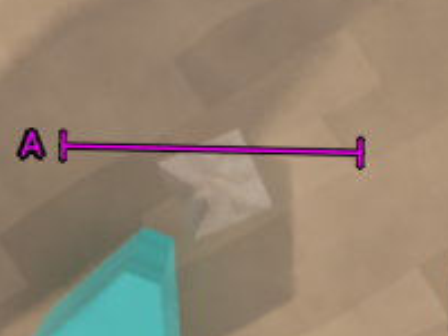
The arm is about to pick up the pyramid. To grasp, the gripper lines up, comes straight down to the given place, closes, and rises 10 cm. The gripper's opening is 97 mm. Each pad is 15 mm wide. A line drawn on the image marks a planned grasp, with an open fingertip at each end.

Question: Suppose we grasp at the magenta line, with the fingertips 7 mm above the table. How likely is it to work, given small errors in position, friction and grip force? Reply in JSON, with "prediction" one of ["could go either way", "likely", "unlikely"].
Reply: {"prediction": "unlikely"}
